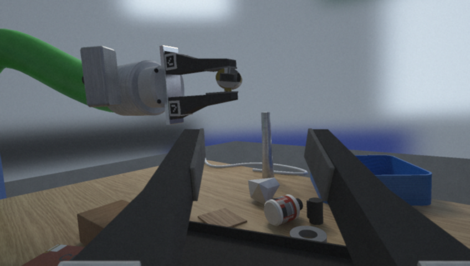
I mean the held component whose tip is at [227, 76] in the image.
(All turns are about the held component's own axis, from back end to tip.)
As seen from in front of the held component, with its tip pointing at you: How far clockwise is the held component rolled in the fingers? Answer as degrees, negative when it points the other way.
7

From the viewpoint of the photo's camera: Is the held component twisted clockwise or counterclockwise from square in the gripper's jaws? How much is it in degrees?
7° clockwise
